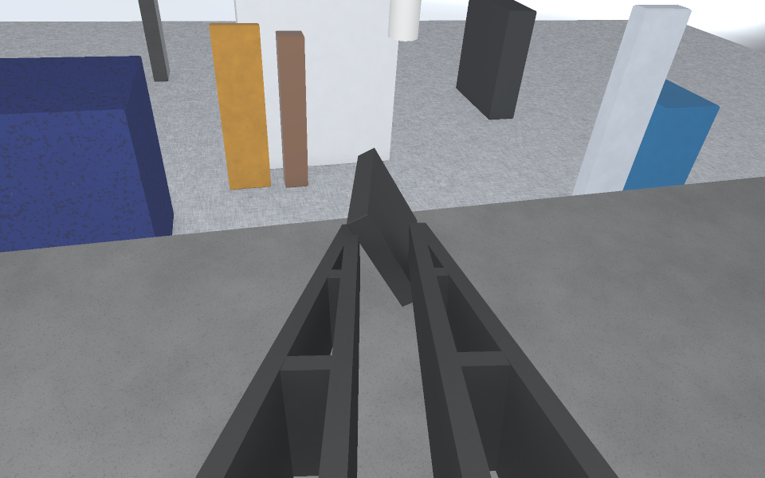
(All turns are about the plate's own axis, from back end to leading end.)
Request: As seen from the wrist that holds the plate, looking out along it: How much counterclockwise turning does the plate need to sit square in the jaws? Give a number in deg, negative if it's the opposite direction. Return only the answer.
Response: -28
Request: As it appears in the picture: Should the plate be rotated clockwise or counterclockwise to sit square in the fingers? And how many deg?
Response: 28° clockwise
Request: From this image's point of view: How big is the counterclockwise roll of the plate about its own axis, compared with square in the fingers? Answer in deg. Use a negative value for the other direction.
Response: 28
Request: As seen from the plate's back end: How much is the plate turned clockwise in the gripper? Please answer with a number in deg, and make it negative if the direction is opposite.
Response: -28
